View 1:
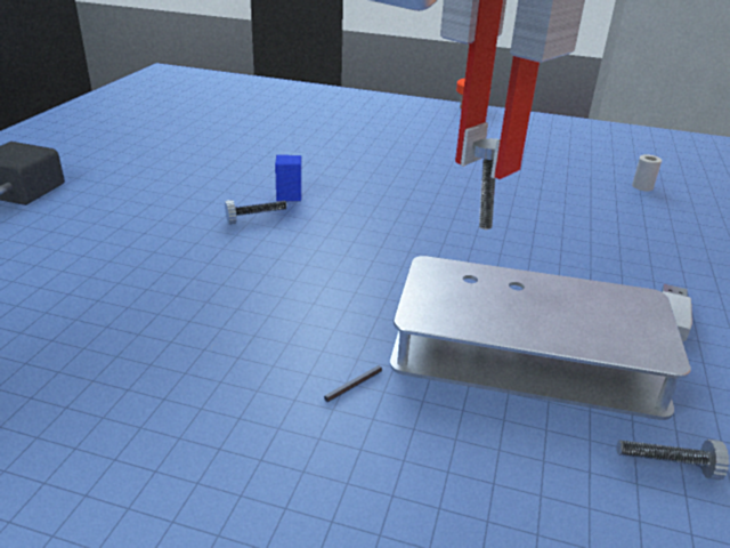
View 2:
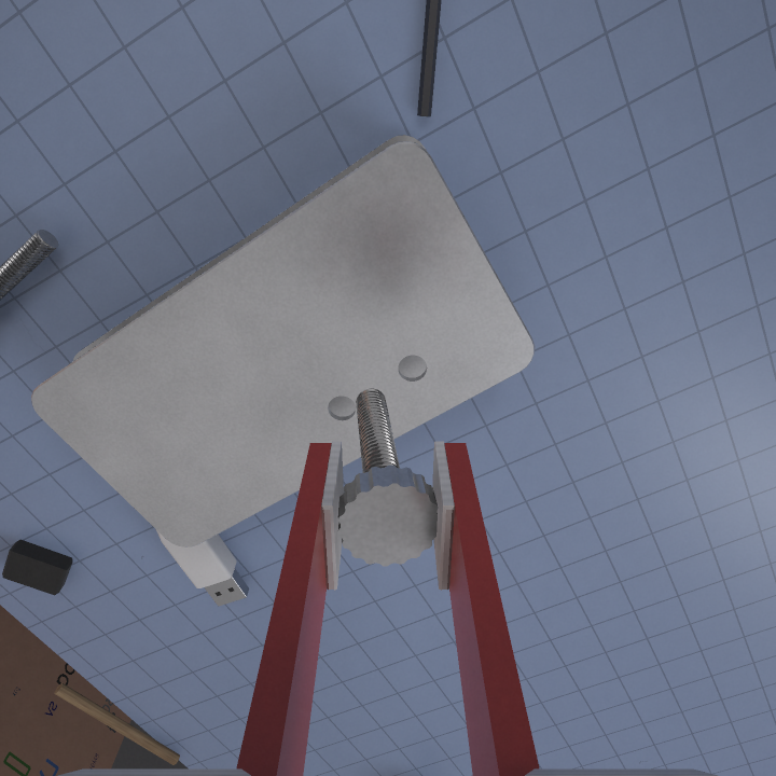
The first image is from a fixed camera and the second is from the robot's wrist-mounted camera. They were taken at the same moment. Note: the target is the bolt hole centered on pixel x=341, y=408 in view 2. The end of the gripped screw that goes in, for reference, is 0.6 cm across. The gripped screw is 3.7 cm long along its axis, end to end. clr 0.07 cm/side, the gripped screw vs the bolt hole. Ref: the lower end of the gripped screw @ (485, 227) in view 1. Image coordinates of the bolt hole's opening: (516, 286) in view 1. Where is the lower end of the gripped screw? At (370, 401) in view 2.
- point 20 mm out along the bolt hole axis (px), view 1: (523, 249)
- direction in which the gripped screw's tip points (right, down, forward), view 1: [0.03, 0.88, 0.48]
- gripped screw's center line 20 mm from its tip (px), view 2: (379, 458)
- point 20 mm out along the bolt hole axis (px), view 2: (335, 449)
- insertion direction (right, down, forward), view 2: [0.00, -0.45, 0.89]
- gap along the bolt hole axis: 35 mm
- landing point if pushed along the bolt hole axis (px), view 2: (374, 334)
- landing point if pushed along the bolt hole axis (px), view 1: (474, 294)
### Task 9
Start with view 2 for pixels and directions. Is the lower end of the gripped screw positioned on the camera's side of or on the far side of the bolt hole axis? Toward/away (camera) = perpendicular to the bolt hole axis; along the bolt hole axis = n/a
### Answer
camera's side
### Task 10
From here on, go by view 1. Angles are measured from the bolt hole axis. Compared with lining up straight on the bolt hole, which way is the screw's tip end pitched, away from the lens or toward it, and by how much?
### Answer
Toward the lens, 2.6°
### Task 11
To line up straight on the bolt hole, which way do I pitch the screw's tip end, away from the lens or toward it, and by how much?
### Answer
Away from the lens, 2.6°
